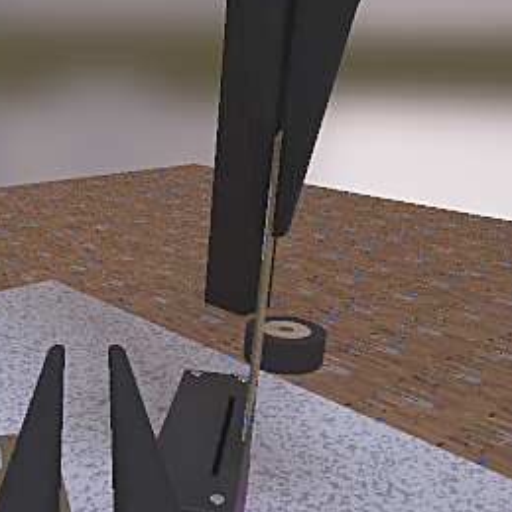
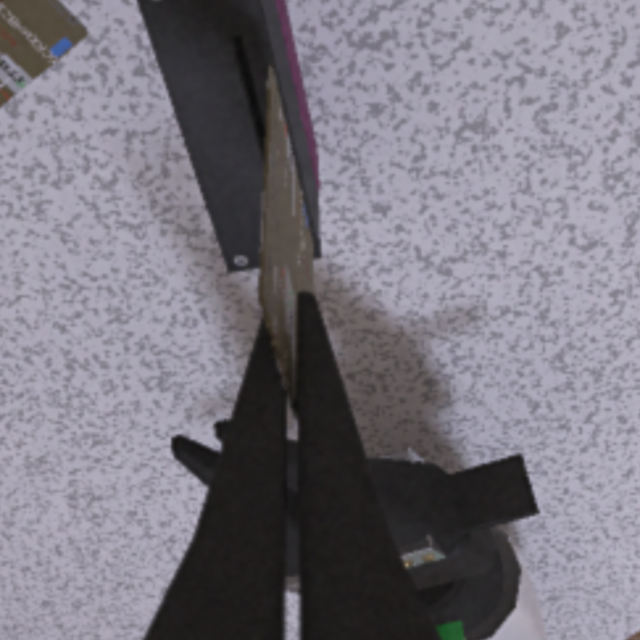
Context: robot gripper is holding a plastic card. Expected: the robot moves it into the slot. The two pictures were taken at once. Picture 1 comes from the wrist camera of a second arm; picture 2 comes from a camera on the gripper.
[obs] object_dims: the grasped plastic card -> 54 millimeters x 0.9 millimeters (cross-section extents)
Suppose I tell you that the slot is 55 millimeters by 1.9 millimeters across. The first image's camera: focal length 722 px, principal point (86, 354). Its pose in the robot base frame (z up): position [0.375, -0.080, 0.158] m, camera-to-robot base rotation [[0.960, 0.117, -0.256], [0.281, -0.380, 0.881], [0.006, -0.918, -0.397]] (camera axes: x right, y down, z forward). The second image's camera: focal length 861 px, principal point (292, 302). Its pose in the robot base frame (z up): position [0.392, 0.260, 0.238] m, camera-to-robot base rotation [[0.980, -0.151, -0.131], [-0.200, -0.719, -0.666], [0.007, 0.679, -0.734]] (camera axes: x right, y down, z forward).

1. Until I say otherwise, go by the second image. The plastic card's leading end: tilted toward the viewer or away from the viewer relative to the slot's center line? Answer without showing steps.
Away

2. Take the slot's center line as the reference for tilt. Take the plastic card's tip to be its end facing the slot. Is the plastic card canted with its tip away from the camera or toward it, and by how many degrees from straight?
Tip away from the camera, 2.2°

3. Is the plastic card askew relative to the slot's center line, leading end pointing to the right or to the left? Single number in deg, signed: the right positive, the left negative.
0.5

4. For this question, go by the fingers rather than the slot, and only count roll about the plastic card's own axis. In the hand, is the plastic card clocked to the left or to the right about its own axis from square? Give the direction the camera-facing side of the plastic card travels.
Left
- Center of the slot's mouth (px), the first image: (224, 432)
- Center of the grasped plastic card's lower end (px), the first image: (251, 404)
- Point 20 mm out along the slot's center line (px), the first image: (229, 379)
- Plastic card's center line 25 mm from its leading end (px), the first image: (259, 332)
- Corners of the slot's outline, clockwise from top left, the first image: (229, 397), (235, 398), (217, 474), (210, 473)
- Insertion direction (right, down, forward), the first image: [-0.01, 0.92, 0.40]
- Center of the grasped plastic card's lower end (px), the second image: (292, 160)
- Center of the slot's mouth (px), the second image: (261, 132)
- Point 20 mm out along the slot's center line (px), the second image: (259, 174)
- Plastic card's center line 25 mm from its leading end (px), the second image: (292, 216)
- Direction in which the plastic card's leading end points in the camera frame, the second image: [0.00, -0.65, 0.76]
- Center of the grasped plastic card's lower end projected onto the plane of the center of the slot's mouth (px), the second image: (292, 133)
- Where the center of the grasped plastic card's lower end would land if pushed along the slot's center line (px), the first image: (247, 438)

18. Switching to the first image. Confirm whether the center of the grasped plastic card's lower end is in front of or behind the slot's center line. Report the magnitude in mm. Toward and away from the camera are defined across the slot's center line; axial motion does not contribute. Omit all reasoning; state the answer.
3 mm in front

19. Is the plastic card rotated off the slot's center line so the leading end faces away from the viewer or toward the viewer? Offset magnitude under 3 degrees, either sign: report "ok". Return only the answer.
ok

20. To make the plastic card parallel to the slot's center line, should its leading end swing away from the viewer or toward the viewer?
Away
